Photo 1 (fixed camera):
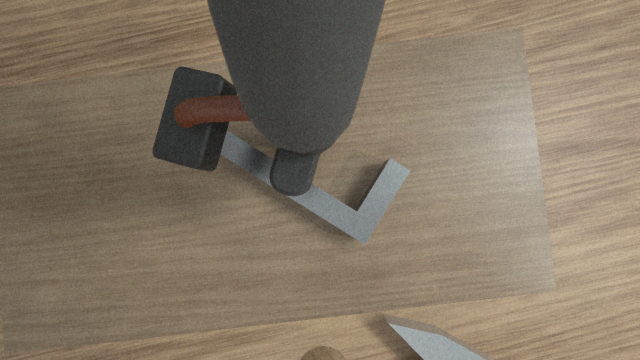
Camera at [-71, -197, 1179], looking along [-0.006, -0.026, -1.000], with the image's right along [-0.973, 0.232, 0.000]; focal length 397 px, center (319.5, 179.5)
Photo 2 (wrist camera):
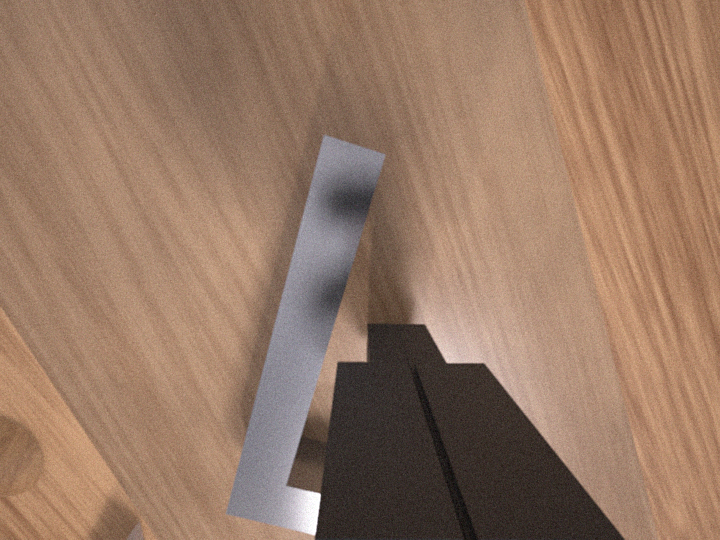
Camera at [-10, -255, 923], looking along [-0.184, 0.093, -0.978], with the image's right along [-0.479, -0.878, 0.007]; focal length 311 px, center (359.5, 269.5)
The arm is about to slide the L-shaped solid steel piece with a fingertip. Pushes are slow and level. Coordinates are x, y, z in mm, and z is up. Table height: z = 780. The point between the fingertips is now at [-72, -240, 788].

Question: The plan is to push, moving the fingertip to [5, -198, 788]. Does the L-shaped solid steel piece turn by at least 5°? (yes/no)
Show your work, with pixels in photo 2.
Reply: The push goes from [395, 340] to [226, 238].
In photo 2, it goes mostly left.
The center of mass is at [314, 383]. Projected to the push's height, it's at [316, 375].
The push's line passes above the center of mass.
Pushing left, above the center of mass, turns it counterclockwise.
Answer: yes

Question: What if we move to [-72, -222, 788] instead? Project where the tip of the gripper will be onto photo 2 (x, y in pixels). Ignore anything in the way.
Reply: [360, 357]

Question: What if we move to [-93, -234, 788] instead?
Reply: [403, 381]

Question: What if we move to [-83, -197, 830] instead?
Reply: [315, 470]
